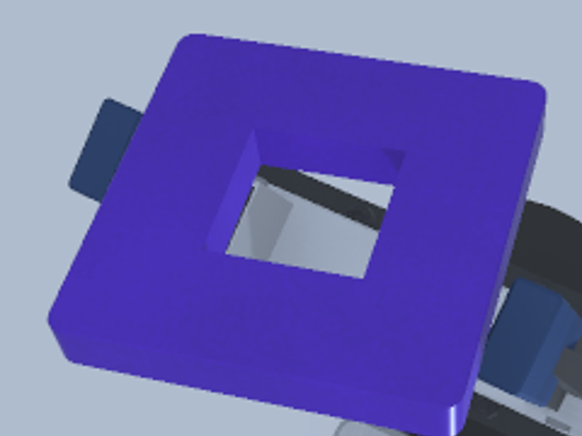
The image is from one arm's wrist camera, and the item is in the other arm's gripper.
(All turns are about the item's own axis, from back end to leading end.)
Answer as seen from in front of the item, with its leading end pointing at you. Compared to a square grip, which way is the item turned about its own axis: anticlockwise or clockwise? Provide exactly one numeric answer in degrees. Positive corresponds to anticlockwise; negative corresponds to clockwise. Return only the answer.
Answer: 15
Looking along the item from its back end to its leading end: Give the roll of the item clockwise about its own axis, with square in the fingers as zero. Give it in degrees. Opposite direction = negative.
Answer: 15
